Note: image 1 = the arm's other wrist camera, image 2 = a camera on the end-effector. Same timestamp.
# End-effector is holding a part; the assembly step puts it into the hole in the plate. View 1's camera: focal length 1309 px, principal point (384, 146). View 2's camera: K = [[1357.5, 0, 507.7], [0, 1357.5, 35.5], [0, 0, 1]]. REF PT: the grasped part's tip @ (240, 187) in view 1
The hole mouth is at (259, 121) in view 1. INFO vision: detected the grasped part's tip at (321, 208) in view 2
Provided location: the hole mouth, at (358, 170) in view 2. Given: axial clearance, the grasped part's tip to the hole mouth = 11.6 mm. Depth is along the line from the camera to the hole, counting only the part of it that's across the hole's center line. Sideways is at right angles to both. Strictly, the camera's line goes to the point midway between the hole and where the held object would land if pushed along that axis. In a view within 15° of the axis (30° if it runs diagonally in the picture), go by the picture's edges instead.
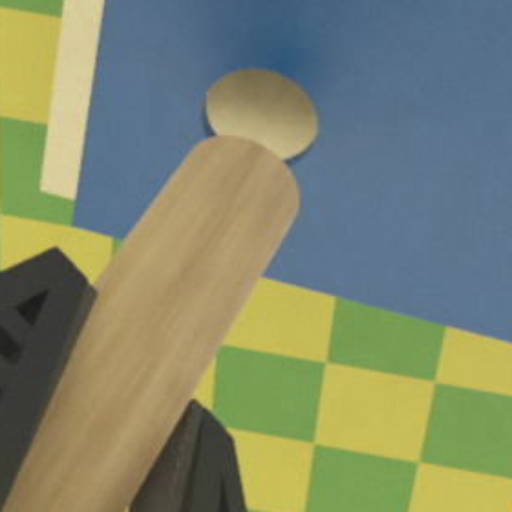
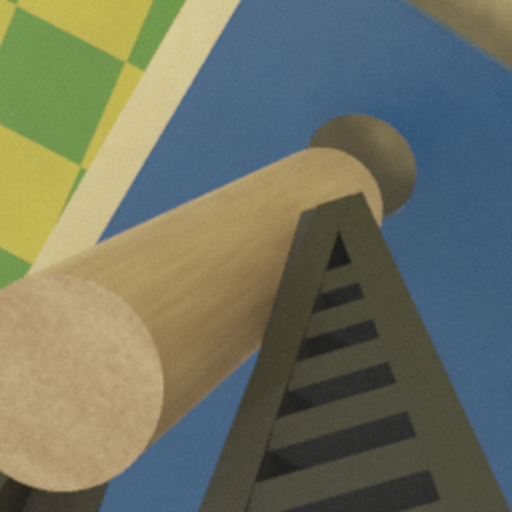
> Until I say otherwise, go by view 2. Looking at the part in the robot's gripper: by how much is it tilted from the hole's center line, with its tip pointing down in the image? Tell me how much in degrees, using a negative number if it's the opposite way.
10
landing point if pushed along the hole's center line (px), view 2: (350, 172)
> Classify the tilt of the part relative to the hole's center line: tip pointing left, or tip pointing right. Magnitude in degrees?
left, 1 degree
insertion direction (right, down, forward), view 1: [0.11, -0.50, 0.86]
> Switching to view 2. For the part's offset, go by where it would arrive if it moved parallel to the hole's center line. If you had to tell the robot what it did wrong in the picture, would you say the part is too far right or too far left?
I'd say it's too far left.
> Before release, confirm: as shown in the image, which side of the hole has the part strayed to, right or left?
Left
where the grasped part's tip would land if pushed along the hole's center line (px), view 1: (263, 128)
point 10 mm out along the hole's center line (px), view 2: (334, 202)
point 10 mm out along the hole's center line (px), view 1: (239, 172)
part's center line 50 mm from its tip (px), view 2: (110, 347)
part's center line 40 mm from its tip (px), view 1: (36, 500)
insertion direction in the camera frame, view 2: [0.12, -0.21, 0.97]
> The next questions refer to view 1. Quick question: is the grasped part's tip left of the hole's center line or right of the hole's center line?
right
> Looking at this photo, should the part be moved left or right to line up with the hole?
It should be moved left.
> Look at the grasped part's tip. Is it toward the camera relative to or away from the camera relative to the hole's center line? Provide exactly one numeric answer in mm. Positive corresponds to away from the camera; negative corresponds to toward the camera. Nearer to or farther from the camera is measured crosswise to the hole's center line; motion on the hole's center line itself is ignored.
0.5
